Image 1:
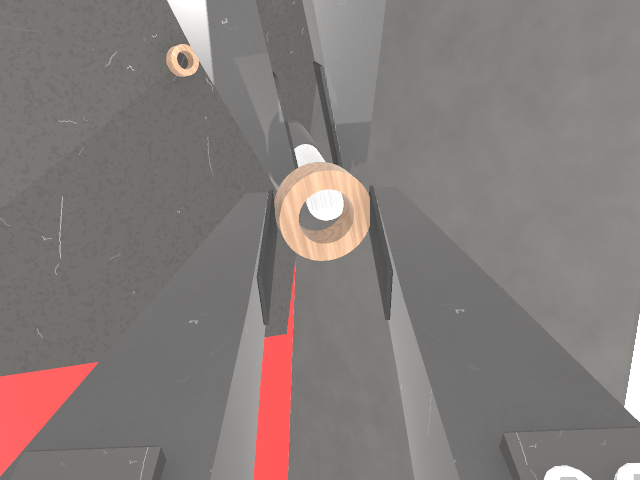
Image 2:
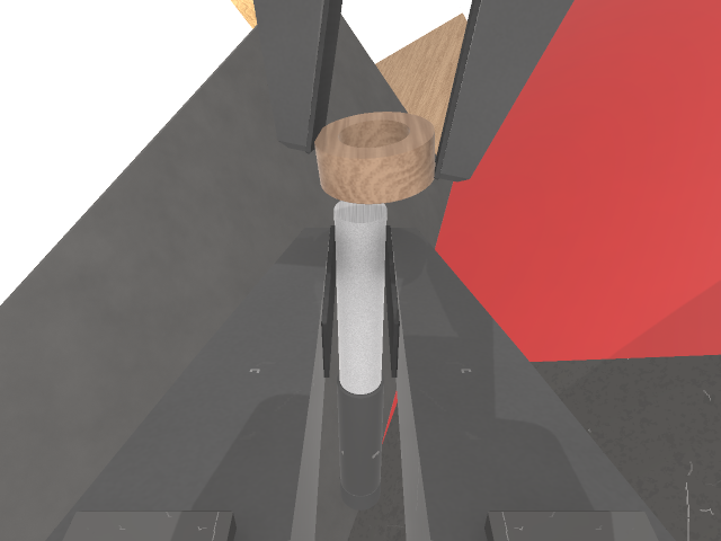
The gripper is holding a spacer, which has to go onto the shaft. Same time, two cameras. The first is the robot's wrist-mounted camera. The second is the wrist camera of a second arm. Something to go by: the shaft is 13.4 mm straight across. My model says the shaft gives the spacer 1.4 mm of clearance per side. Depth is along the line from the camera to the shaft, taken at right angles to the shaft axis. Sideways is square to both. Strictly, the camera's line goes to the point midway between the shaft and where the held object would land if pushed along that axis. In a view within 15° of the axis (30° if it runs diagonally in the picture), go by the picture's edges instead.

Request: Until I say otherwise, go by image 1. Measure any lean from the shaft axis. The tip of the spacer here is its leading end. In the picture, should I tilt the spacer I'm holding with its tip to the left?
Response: No
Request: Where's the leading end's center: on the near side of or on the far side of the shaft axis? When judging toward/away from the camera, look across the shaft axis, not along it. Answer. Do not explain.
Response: near side
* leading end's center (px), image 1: [317, 205]
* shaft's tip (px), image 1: [327, 201]
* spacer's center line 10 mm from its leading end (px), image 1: [326, 216]
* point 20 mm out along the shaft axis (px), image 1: [338, 221]
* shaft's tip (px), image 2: [360, 209]
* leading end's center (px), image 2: [377, 176]
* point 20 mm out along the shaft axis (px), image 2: [360, 133]
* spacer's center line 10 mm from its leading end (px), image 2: [374, 136]
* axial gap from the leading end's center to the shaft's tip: 1.1 cm
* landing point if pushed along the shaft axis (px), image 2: [376, 215]
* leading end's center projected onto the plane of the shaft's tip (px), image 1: [313, 195]
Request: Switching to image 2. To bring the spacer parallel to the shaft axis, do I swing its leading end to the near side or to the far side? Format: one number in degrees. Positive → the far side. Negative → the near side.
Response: +1
